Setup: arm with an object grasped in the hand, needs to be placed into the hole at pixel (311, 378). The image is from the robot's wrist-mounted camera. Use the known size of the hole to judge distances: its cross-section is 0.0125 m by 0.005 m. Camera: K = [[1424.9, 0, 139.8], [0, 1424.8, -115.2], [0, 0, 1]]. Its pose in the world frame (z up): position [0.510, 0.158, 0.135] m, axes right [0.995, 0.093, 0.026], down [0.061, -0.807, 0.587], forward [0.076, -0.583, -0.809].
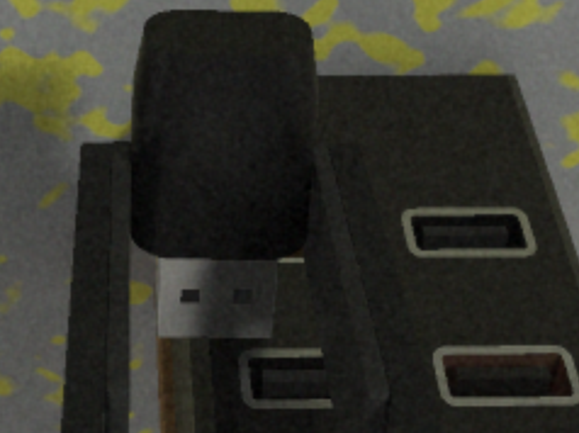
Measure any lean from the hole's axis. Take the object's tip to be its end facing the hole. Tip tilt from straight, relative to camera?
9° toward the camera.

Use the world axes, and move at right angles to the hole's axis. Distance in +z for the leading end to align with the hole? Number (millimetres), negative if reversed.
+5
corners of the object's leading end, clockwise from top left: (155, 307), (269, 308), (272, 340), (155, 338)
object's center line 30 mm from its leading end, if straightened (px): (227, 116)
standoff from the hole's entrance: 3 mm

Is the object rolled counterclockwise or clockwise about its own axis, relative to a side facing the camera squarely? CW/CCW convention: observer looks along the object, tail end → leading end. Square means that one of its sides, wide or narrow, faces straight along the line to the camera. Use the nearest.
counterclockwise

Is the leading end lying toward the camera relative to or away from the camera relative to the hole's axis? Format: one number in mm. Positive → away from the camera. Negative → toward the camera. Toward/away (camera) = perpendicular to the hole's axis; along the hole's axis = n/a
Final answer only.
+3
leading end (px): (213, 323)

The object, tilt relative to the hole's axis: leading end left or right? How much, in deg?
right, 1°

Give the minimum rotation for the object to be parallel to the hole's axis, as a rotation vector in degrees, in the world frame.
[10, 1, 0]
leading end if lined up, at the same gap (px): (313, 362)
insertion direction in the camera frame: [-0.01, 0.81, 0.59]

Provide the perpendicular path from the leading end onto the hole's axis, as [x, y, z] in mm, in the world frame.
[9.8, 0.8, 4.8]

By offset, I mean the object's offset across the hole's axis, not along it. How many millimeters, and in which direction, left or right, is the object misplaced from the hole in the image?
11 mm, left

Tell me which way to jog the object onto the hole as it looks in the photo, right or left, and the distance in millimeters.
Right, 11 millimeters
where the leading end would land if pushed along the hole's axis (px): (212, 339)

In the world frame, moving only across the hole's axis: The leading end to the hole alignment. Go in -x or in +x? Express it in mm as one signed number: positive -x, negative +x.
-10

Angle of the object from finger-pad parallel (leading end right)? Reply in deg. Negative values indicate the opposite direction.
0
